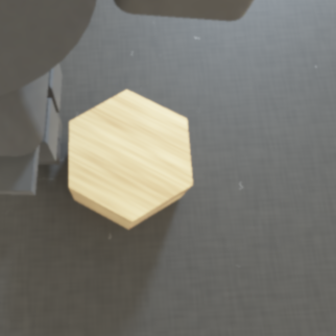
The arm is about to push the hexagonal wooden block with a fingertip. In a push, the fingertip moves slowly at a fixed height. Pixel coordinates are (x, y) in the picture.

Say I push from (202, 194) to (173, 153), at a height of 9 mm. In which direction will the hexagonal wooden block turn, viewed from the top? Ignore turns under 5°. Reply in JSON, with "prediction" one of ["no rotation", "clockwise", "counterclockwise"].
{"prediction": "counterclockwise"}
